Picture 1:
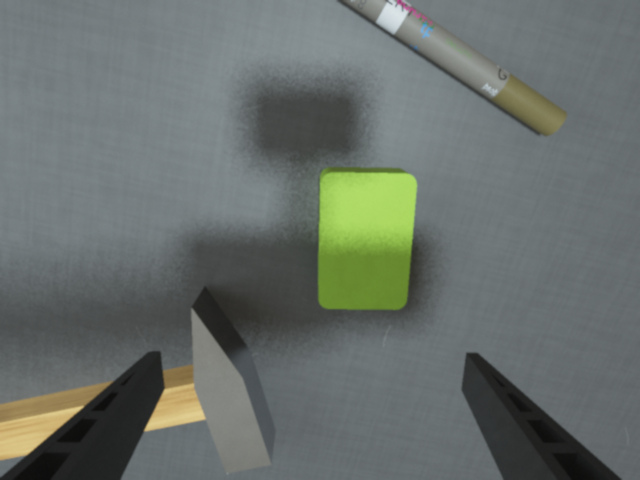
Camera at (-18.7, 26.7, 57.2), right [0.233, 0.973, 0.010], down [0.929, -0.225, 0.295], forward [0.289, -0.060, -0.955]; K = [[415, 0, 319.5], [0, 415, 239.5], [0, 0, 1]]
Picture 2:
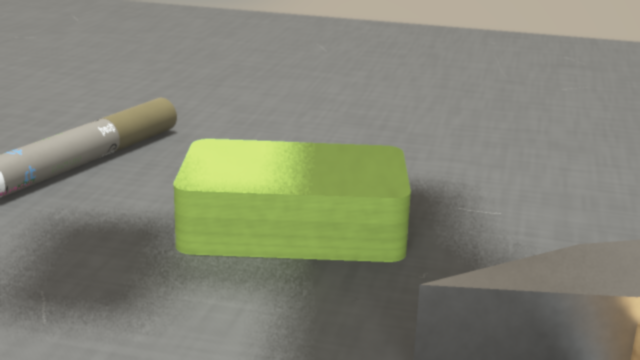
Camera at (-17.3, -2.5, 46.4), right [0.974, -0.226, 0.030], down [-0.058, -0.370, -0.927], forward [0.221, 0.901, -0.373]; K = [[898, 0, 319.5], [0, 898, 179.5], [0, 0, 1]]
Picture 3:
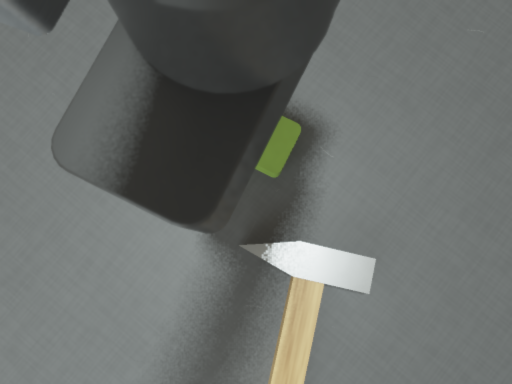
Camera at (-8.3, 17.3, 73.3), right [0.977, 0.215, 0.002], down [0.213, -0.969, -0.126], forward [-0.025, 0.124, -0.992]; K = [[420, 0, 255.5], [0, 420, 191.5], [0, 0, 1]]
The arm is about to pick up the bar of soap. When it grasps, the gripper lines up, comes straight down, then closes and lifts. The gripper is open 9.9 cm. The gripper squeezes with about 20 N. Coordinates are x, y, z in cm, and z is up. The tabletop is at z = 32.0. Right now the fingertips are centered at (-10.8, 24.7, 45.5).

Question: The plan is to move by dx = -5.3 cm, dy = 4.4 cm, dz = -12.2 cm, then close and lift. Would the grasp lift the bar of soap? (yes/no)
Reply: no
